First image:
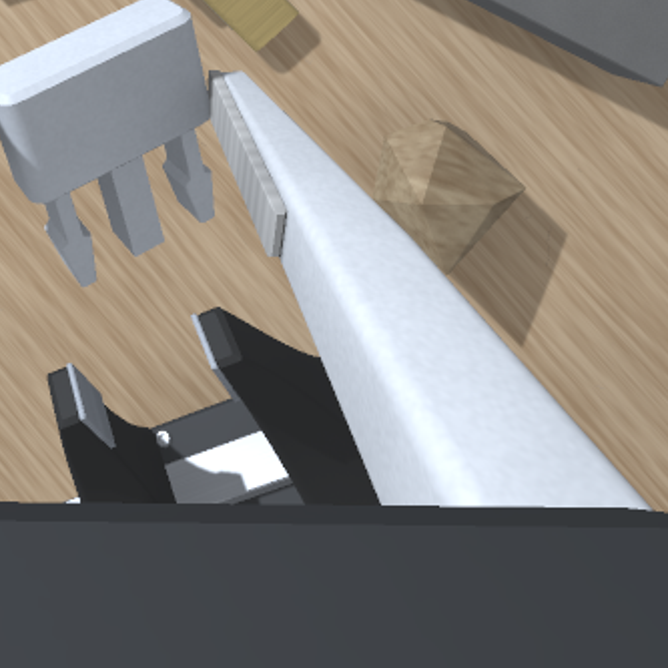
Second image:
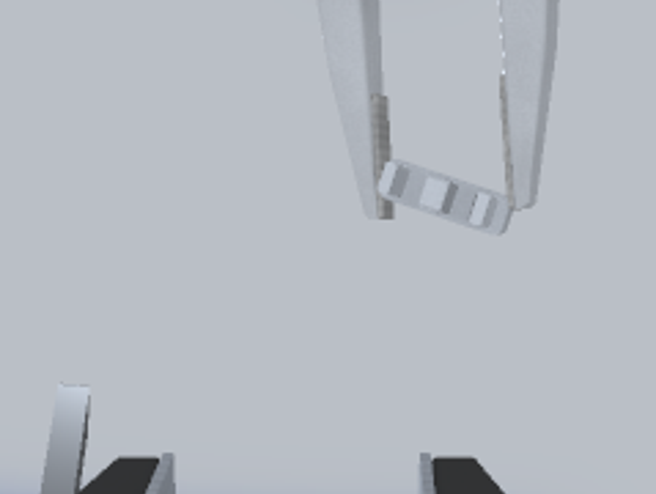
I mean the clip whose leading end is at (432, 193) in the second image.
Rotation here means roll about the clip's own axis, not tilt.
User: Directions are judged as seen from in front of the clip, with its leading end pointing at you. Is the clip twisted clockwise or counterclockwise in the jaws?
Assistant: clockwise
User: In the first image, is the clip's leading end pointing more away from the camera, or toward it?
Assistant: away
